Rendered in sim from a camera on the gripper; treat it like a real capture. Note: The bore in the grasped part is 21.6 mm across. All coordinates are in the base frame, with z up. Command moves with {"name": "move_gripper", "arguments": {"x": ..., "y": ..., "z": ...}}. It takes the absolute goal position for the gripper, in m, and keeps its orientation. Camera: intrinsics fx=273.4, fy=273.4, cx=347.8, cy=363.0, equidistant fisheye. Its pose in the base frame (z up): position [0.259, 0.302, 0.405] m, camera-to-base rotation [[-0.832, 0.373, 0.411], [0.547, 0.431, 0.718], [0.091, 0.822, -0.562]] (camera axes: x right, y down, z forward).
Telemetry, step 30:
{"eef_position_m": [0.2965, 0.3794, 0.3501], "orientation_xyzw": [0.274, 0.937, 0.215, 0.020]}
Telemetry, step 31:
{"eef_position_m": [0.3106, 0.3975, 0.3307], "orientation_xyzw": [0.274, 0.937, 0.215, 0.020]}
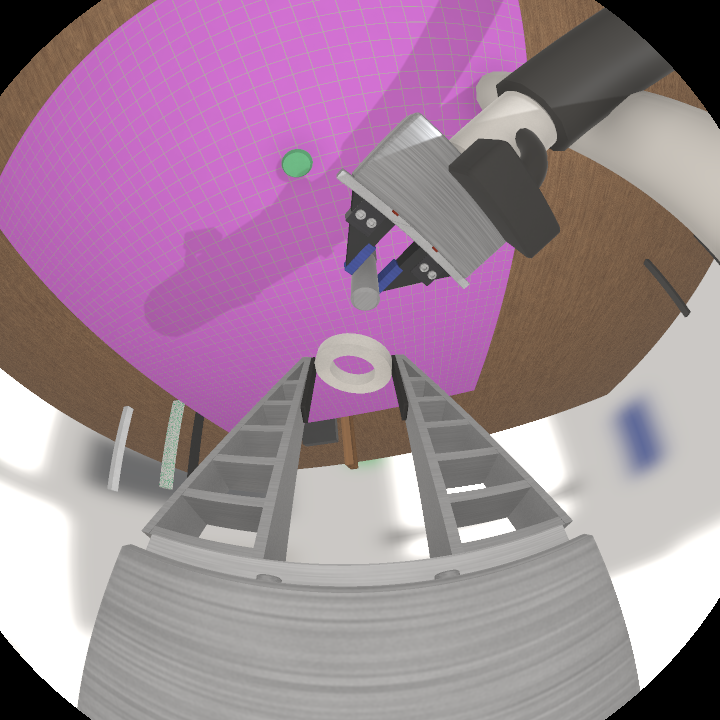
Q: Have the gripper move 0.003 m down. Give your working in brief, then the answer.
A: Now at [0.3106, 0.3975, 0.3307]
Move by [0.0000, 0.0000, -0.0030]
x: 0.3106 + 0.0000 = 0.3106
y: 0.3975 + 0.0000 = 0.3975
z: 0.3307 - 0.0030 = 0.3277
Answer: {"name": "move_gripper", "arguments": {"x": 0.3106, "y": 0.3975, "z": 0.3277}}
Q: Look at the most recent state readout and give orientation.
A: [0.274, 0.937, 0.215, 0.020]
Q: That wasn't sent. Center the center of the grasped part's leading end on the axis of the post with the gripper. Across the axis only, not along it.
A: {"name": "move_gripper", "arguments": {"x": 0.3037, "y": 0.3976, "z": 0.3310}}
